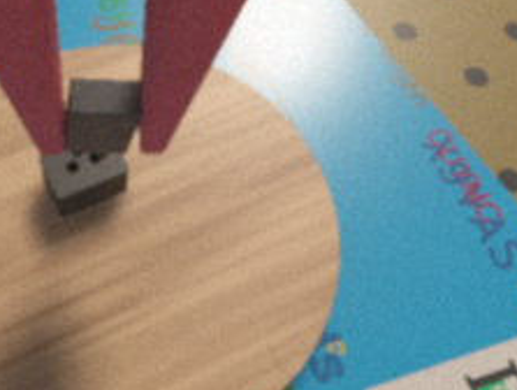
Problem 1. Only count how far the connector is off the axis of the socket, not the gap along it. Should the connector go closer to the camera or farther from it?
Farther
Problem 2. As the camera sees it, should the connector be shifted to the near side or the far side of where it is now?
the far side
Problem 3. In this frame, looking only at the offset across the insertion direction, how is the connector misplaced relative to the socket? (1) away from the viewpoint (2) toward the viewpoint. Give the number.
2
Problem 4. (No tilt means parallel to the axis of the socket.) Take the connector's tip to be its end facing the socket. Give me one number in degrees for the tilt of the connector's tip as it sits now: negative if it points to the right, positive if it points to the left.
+5.7°
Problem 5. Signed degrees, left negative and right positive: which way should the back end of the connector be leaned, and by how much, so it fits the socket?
-5.7°
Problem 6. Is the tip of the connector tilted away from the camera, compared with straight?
Yes
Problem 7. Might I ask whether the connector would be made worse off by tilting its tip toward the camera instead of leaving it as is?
No
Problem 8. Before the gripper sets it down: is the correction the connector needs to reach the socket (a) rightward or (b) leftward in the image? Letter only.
b
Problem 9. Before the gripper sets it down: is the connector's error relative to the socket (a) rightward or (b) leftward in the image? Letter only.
a
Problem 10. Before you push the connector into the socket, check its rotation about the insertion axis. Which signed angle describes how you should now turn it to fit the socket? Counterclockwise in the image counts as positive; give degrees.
+24.4°
